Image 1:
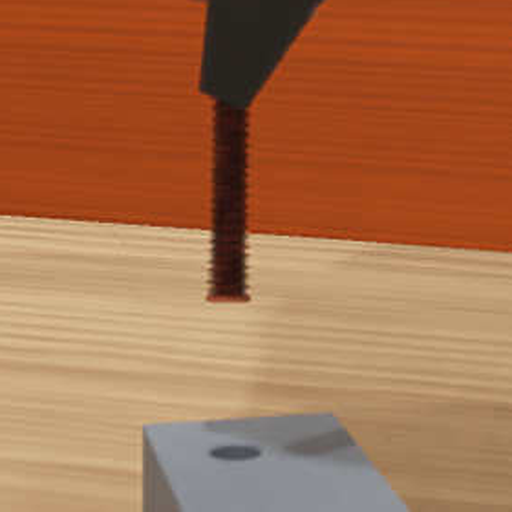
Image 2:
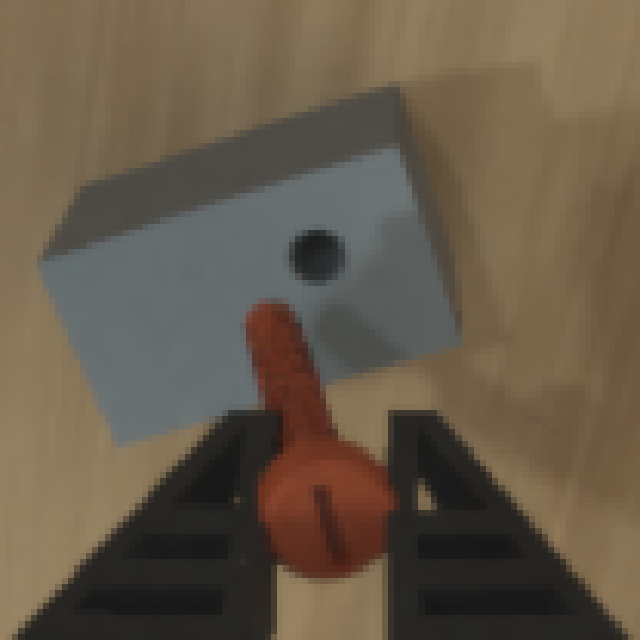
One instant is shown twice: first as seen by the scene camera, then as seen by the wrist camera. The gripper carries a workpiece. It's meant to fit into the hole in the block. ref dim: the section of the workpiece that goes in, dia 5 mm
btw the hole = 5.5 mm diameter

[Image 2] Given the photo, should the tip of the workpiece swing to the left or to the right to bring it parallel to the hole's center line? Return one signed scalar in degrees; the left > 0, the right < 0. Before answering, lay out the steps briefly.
Tip at x=271, y=324
30 mm back along its center line: x=320, y=488
If it were straight, that would be at x=240, y=496
The difference has a component of 78.1 px to the right
At about 14.06 px/mm, that's 78.1 / 14.06 = 5.6 mm
Its rear end leans asin(5.6 / 30) = 11° that way, so its tip points to the left
=> -11
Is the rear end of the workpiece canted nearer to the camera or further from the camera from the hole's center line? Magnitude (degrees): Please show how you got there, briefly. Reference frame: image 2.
Tip at x=271, y=324
30 mm back along its center line: x=320, y=488
If it were straight, that would be at x=240, y=496
The difference has a component of 16.2 px nearer to the camera
At about 12.29 px/mm, that's 16.2 / 12.29 = 1.3 mm
Its rear end leans asin(1.3 / 30) = 2° that way, so its tip points further from the camera
=> 2° nearer
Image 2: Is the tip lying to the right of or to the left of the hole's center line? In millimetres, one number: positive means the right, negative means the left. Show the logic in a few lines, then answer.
Tip at x=271, y=324, hole at x=318, y=257
Gap along the axis ≈ 17.2 mm
Pushed straight in, it lands at x=284, y=253
Its miss has a component of 33.7 px to the left
Scale that way ≈ 10.15 px/mm
Offset = 33.7 / 10.15 = 3.3 mm
=> -3.3
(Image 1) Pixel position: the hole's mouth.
x=235, y=451
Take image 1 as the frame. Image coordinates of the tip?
x=228, y=301
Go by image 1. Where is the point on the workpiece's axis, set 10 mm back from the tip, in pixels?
x=229, y=204
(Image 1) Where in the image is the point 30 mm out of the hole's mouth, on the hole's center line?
x=236, y=174
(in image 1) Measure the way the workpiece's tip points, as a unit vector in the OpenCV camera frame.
[-0.01, 1.00, -0.08]
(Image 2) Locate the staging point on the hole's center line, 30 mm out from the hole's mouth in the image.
x=300, y=393
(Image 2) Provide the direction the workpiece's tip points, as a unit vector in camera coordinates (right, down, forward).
[-0.21, -0.49, 0.85]
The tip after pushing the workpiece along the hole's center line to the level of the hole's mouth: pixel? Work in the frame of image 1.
x=227, y=461
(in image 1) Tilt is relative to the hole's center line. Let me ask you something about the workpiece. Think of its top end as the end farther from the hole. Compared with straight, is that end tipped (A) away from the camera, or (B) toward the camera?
A
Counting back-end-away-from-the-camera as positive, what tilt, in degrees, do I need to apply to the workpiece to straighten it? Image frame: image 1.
-11 degrees
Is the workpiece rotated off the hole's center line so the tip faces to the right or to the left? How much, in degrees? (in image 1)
1° left
